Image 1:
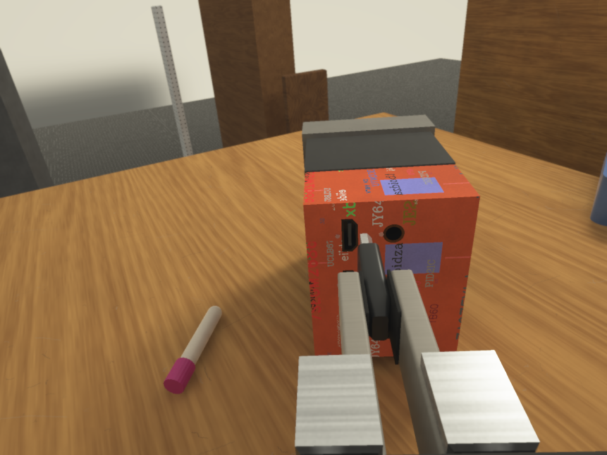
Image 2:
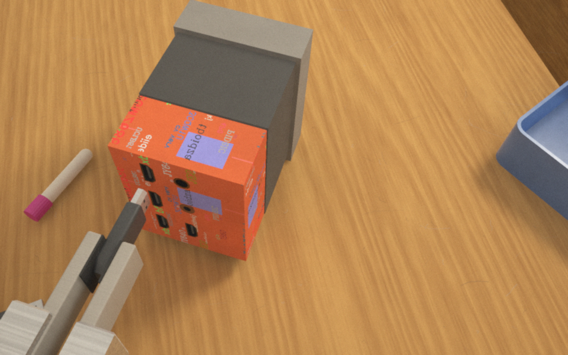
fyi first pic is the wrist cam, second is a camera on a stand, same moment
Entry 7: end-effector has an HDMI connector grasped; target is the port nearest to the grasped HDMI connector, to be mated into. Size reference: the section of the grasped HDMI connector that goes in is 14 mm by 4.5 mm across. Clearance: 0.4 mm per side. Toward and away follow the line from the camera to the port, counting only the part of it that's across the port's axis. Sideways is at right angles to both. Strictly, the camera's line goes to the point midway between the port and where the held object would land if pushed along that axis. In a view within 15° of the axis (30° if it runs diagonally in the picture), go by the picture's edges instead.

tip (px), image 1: (365, 248)
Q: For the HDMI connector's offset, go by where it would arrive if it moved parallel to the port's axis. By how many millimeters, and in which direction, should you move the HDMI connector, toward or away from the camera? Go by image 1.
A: 2 mm away from the camera
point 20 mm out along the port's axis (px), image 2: (131, 204)
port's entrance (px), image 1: (349, 235)
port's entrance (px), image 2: (148, 173)
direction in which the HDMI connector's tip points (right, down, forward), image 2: [0.30, -0.79, 0.53]
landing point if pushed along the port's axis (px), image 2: (157, 174)
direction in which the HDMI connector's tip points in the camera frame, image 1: [0.03, -0.50, 0.87]
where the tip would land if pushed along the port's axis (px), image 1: (362, 230)
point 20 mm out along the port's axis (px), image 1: (353, 261)
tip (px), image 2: (145, 196)
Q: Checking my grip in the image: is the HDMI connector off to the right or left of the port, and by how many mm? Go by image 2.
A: Right, 4 mm
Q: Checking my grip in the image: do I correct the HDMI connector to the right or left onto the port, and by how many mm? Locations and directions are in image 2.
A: Left, 4 mm
